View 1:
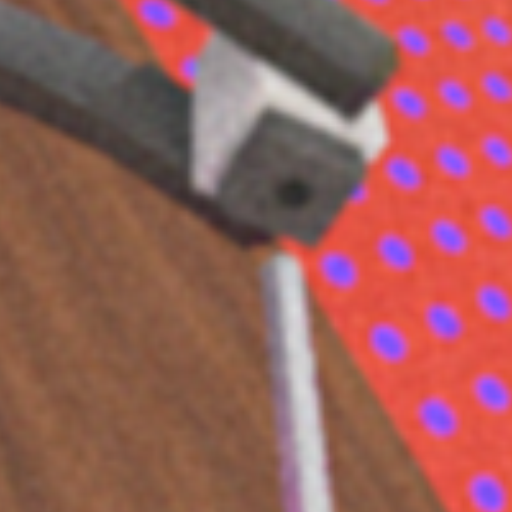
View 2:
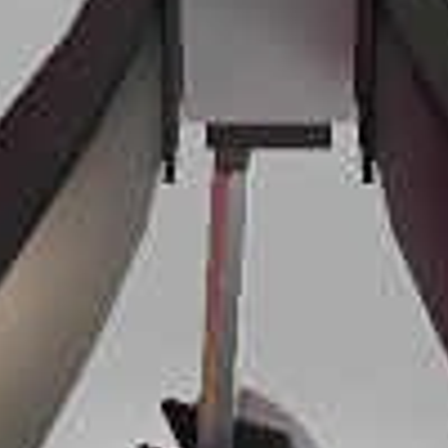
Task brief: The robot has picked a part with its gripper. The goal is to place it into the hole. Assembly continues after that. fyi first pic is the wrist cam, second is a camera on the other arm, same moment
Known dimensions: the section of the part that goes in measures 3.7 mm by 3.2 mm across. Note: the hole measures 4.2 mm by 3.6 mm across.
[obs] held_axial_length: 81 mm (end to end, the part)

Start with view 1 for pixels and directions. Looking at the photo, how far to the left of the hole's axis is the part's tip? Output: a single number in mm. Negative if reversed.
+1.8
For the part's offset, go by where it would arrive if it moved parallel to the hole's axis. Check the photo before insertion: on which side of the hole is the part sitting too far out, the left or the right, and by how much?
The left, 1.8 mm
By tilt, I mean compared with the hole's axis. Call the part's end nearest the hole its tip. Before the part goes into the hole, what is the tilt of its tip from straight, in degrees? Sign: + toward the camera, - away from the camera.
+4°
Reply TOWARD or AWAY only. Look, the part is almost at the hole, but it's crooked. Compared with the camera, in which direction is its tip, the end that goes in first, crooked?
TOWARD
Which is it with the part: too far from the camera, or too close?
Too far from the camera, 2.5 mm.
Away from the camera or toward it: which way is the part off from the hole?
away
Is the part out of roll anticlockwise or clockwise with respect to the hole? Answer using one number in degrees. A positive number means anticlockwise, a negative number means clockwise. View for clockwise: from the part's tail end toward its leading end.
+11
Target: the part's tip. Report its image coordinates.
(280, 268)
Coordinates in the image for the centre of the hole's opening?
(293, 195)
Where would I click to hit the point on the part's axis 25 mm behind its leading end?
(305, 482)
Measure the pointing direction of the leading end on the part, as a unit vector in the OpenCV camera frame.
[-0.04, -0.81, 0.59]
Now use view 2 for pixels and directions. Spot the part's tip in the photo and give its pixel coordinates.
(233, 156)
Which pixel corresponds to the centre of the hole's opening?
(268, 92)
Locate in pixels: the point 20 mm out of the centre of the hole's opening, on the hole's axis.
(268, 246)
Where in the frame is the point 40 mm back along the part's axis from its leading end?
(217, 408)
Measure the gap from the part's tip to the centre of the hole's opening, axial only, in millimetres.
7.9 mm
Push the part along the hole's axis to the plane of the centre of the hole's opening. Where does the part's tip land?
(232, 93)
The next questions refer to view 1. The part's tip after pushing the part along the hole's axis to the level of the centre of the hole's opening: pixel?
(276, 218)
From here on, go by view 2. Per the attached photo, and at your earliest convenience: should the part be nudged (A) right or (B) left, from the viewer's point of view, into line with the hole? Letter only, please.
A
